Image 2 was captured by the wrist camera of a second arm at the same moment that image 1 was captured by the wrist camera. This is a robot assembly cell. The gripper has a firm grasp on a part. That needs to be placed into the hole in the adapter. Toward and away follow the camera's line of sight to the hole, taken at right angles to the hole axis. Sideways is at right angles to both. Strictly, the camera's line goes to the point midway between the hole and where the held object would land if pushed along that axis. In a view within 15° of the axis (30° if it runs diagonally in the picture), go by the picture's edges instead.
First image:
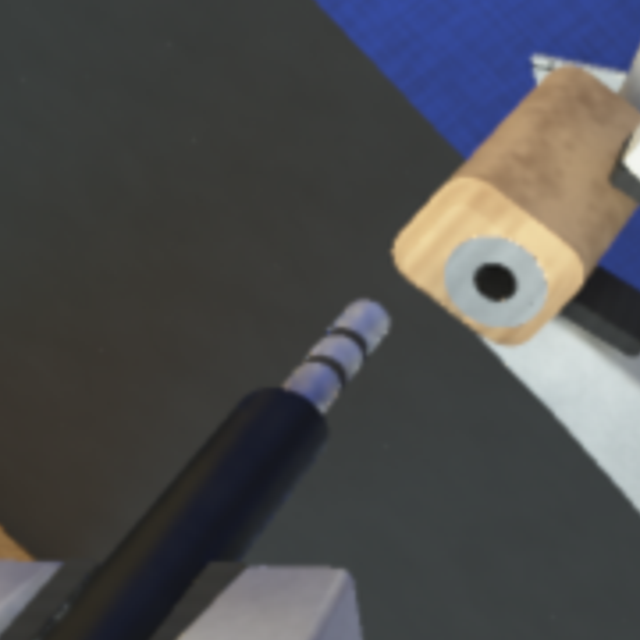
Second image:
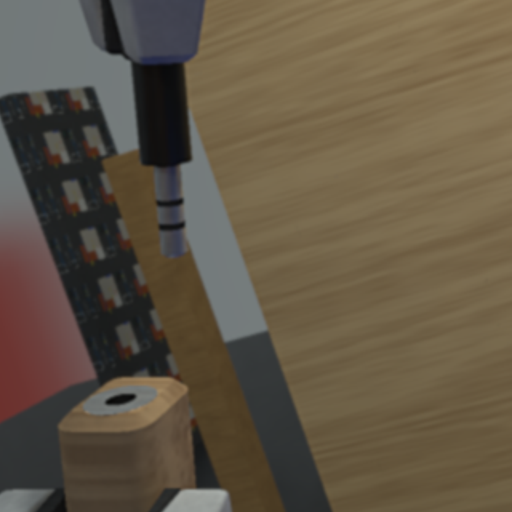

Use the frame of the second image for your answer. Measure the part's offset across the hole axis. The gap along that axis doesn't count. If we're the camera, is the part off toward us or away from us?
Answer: away from us
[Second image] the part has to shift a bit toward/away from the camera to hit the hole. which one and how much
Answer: toward, 2.6 mm
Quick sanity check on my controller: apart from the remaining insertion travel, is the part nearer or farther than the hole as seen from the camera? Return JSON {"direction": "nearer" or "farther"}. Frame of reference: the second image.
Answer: {"direction": "farther"}
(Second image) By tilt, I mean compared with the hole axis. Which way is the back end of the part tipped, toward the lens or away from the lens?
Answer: Toward the lens
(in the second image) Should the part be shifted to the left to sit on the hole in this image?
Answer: Yes
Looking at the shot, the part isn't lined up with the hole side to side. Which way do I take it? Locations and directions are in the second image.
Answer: Left
